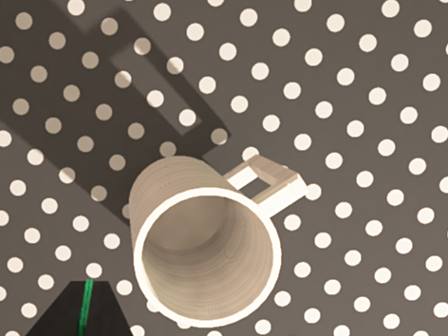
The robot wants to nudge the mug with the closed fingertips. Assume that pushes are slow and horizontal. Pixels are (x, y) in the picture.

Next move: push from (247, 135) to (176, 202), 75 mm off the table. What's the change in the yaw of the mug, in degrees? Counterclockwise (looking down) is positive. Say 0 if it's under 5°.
30
